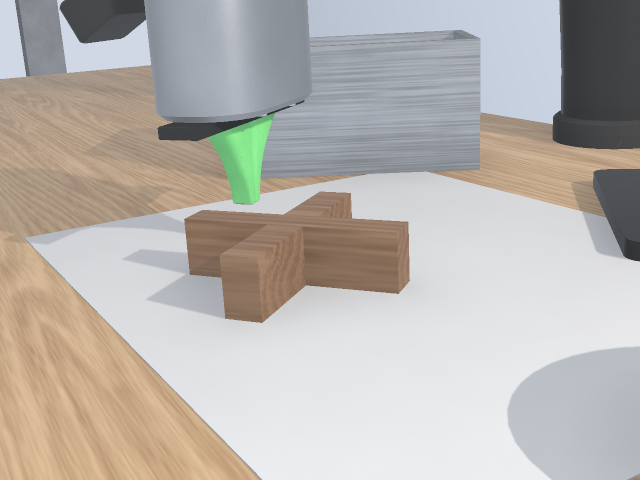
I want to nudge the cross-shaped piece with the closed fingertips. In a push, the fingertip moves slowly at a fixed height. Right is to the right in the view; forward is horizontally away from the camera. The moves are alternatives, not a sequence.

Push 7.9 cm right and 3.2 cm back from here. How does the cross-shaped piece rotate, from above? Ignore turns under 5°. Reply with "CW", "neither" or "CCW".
CW

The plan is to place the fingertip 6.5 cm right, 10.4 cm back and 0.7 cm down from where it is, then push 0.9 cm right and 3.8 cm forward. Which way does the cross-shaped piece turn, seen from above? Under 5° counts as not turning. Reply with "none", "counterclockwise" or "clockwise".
counterclockwise

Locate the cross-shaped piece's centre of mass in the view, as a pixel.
(294, 249)

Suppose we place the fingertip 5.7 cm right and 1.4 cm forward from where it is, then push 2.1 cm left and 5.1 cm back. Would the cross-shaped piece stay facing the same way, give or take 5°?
Yes.

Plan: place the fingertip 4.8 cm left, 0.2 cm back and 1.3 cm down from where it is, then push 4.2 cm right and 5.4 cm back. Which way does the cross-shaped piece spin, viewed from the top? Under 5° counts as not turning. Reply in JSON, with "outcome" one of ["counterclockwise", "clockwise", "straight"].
{"outcome": "counterclockwise"}

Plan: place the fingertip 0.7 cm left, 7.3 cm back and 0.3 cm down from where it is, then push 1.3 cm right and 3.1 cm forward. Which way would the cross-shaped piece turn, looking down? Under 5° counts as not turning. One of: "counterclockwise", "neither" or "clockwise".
clockwise

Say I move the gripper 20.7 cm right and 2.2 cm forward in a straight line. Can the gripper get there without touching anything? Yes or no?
Yes

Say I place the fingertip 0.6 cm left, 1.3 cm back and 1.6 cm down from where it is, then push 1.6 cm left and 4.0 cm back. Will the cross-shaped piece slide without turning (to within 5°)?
No.

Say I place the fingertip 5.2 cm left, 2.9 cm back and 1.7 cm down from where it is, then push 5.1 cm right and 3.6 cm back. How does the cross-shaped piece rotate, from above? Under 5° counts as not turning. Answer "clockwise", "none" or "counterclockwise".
counterclockwise

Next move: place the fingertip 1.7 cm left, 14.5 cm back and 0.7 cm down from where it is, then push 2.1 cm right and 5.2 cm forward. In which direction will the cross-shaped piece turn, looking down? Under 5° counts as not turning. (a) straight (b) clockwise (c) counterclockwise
a

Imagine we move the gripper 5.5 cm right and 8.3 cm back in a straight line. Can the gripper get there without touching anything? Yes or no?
No

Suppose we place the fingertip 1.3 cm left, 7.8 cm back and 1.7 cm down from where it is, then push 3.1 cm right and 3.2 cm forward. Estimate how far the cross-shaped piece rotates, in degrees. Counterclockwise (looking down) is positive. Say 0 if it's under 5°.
-29

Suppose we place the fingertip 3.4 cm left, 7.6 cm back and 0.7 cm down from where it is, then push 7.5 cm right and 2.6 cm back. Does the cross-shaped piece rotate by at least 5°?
Yes.

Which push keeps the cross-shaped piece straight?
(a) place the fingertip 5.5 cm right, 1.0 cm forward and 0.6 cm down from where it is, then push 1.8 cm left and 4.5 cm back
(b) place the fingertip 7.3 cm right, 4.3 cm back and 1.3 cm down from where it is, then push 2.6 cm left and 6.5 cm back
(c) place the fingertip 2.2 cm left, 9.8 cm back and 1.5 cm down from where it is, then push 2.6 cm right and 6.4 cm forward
(a)
